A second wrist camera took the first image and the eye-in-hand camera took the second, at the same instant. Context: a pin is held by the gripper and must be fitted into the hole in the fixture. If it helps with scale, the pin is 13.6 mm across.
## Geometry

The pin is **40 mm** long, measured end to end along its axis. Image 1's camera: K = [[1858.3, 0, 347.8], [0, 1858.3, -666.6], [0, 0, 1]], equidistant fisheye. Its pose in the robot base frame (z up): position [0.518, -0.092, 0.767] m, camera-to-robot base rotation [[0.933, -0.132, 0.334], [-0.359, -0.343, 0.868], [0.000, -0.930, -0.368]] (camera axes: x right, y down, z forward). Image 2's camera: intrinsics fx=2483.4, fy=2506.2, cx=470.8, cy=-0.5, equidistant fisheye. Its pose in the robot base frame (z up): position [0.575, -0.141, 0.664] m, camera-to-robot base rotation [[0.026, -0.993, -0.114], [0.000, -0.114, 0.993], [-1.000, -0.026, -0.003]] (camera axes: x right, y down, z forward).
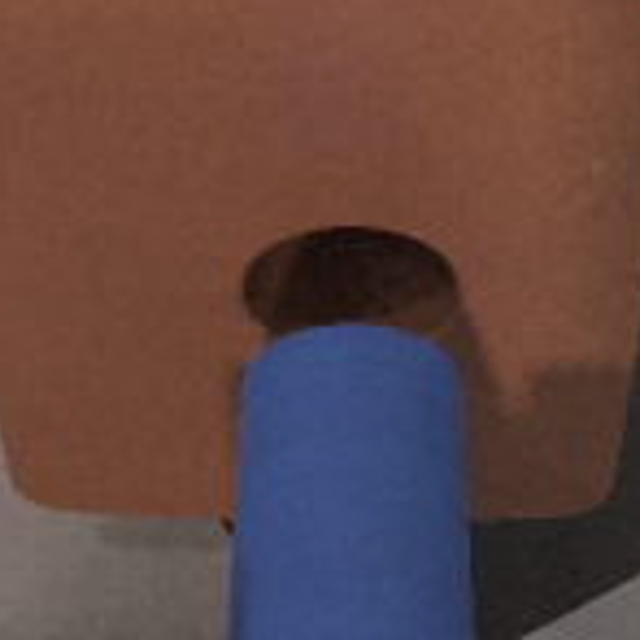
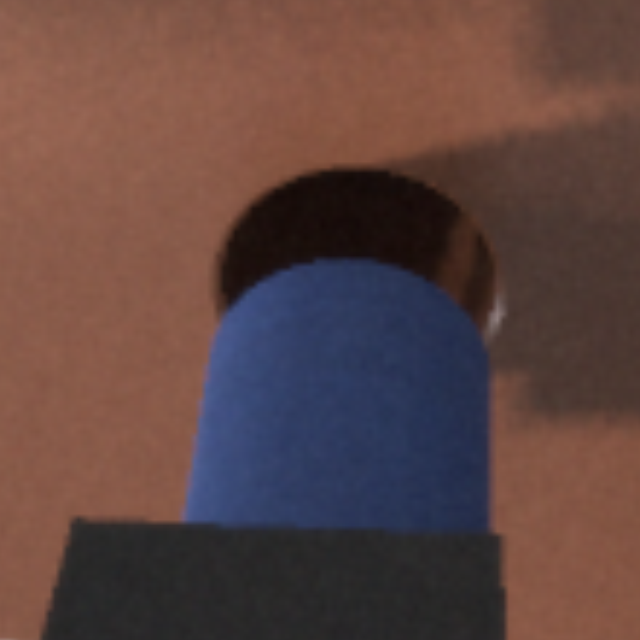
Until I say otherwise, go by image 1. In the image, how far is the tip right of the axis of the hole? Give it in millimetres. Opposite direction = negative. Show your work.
Tip at (352, 388), hole at (350, 298)
Gap along the axis ≈ 7.6 mm
Pushed straight in, it lands at (352, 297)
Its miss has a component of 1.9 px right
Scale that way ≈ 15.48 px/mm
Offset = 1.9 / 15.48 = 0.1 mm
So: 0.1
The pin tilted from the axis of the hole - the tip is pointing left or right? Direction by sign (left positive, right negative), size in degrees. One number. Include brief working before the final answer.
Tip at (352, 388)
10 mm back along its center line: (351, 519)
If it were straight, that would be at (352, 519)
The difference has a component of 0.7 px left
At about 17.24 px/mm, that's 0.7 / 17.24 = 0.0 mm
Its tail end leans asin(0.0 / 10) = 0° that way
So: 0
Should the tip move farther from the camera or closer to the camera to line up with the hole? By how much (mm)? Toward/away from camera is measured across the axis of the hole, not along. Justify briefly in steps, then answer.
Image 1: tip at (352, 388), hole at (350, 298)
Image 2: tip at (349, 378), hole at (357, 290)
Let g be the gap along the axis, d the offset away from image 1's camera, and s the offset to the right in image 1
s ≈ 0.1 mm
In image 1 it looks 5.9 mm out along the axis: 0.78 g + 0.62 d = 5.9
In image 2 it looks -0.1 mm across the axis (right is positive): 1.0 d - 0.07 s = -0.1
Solving: g = 7.6 mm, d = -0.1 mm
So: Farther, 0.1 mm
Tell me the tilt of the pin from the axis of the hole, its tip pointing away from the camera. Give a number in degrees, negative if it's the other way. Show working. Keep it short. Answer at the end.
If it were straight, the pin would be seen about 54° from end-on
It's seen about 54° from end-on
Its tail end leans 54 - 54 = 0°
So: 0
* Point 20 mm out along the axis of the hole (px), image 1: (349, 553)
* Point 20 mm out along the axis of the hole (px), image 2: (336, 548)
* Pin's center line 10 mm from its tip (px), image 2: (338, 512)
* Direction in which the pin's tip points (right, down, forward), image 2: [0.01, -0.47, 0.88]
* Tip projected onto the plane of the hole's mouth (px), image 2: (356, 288)
